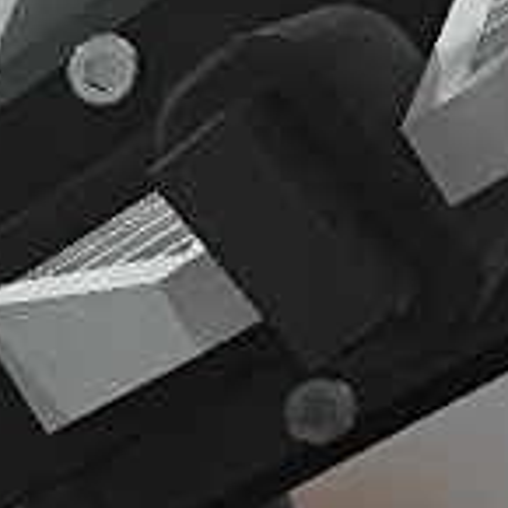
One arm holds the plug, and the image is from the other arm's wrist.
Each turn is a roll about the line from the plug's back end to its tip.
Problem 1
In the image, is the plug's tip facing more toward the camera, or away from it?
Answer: Toward

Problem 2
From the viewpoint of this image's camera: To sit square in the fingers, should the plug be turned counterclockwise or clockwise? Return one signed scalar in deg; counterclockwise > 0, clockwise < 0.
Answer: -7.2
